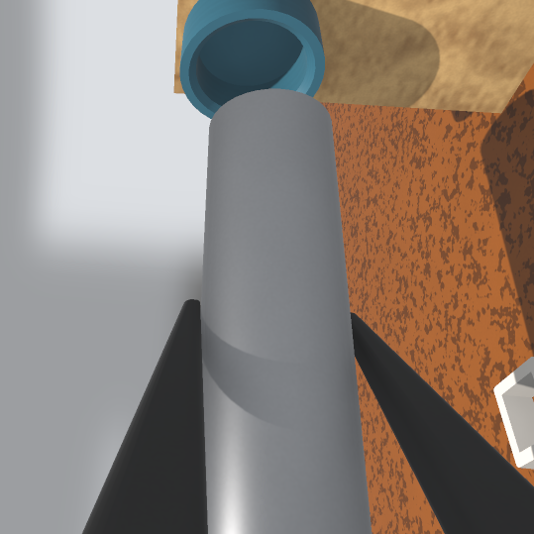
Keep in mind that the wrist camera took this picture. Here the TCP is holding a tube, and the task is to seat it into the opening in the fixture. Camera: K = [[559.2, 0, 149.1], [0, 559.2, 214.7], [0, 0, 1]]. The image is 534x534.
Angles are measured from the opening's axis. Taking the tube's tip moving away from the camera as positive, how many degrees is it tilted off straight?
-8°
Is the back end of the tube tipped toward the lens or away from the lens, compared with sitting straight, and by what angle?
Away from the lens, 8°
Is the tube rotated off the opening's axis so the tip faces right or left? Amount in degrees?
1 degree right
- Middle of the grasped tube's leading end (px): (269, 130)
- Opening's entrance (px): (250, 73)
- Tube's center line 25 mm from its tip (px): (271, 213)
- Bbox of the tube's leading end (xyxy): [209, 88, 331, 166]
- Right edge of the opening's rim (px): (307, 68)
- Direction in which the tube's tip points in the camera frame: [0.09, -0.86, 0.51]
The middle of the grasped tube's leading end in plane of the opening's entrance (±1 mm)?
No
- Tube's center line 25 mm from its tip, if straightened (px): (273, 204)
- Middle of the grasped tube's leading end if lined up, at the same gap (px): (252, 131)
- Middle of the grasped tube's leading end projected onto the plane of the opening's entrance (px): (265, 73)
